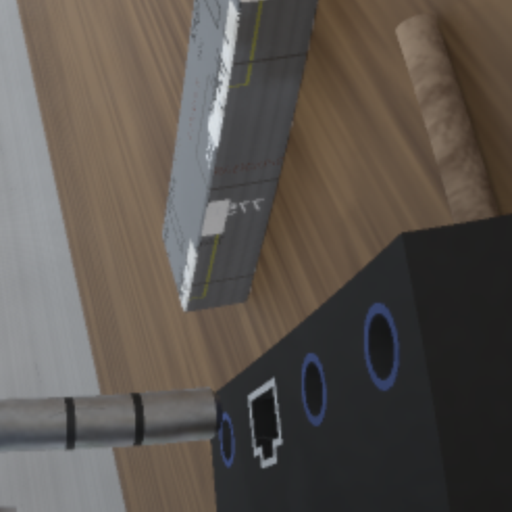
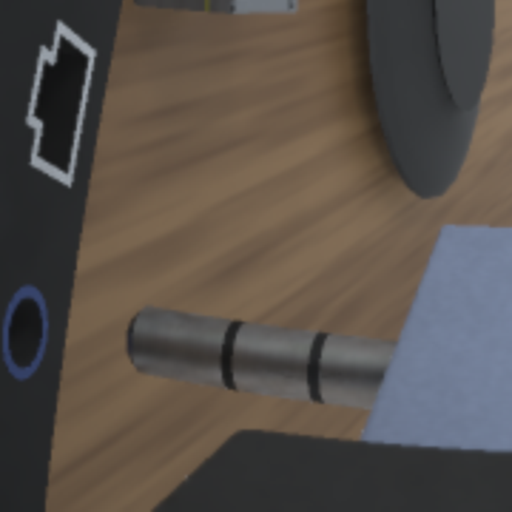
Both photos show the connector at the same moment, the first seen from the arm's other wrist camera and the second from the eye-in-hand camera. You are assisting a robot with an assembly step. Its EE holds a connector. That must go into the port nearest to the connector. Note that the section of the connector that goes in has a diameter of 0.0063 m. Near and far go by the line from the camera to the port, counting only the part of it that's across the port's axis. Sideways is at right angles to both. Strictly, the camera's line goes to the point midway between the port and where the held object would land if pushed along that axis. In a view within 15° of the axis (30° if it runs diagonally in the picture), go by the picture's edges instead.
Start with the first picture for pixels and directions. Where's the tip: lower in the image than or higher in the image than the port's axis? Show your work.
Tip at (217, 412), port at (313, 389)
Gap along the axis ≈ 11.2 mm
Pushed straight in, it lands at (311, 400)
Its miss has a component of 10.5 px down in the image
Scale that way ≈ 8.13 px/mm
Offset = 10.5 / 8.13 = 1.3 mm
So: Lower
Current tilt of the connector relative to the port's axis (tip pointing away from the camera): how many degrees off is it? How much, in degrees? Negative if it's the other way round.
+1
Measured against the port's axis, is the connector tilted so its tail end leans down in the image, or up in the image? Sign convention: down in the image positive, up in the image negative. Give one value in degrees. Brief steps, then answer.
Tip at (217, 412)
20 mm back along its center line: (41, 424)
If it were straight, that would be at (41, 424)
The difference has a component of 0.4 px up in the image
At about 8.38 px/mm, that's 0.4 / 8.38 = 0.0 mm
Its tail end leans asin(0.0 / 20) = 0° that way
So: 0
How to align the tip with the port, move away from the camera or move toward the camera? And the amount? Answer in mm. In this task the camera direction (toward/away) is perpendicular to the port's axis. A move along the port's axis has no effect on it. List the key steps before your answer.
The first picture: tip at (217, 412), port at (313, 389)
The second picture: tip at (135, 337), port at (25, 332)
Let g be the gap along the axis, d the offset away from the first picture's camera, and s the offset downward in the first picture
s ≈ 1.3 mm
In the first picture it looks 11.0 mm out along the axis: 0.95 g + 0.31 d = 11.0
In the second picture it looks -1.5 mm across the axis (down is positive): -0.98 d - 0.18 s = -1.5
Solving: g = 11.2 mm, d = 1.3 mm
So: Toward, 1.3 mm
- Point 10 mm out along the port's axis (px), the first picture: (229, 400)
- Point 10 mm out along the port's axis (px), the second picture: (126, 353)
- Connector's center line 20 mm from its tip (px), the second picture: (358, 372)
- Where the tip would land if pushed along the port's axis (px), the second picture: (22, 315)
